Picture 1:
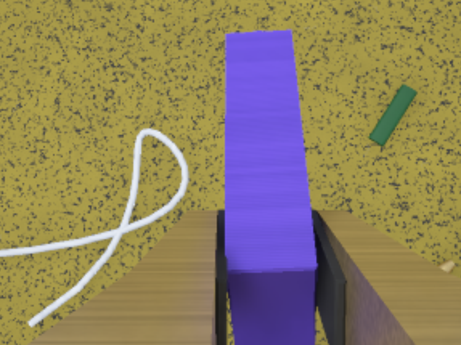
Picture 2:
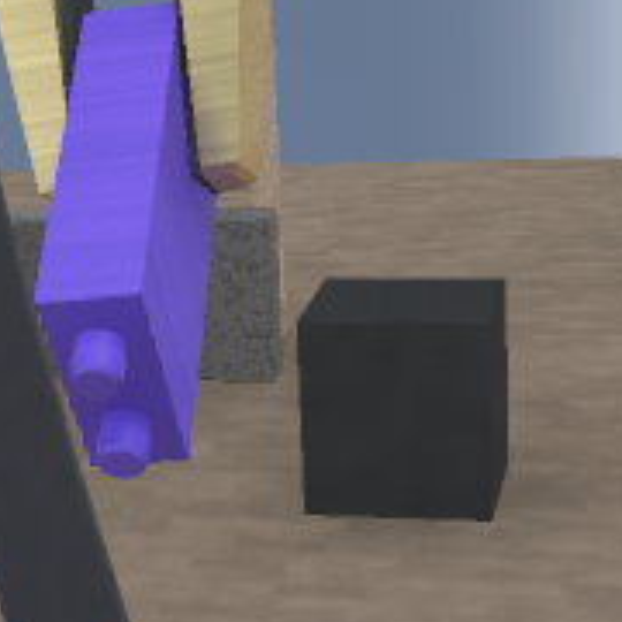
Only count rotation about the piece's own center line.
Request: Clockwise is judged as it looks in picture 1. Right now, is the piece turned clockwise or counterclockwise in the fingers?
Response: Counterclockwise

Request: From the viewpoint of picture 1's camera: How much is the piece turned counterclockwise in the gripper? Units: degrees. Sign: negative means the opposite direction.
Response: 4

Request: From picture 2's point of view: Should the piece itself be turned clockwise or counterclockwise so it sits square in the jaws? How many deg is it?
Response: Counterclockwise, 4°

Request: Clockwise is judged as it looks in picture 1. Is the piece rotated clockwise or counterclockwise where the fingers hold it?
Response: Counterclockwise
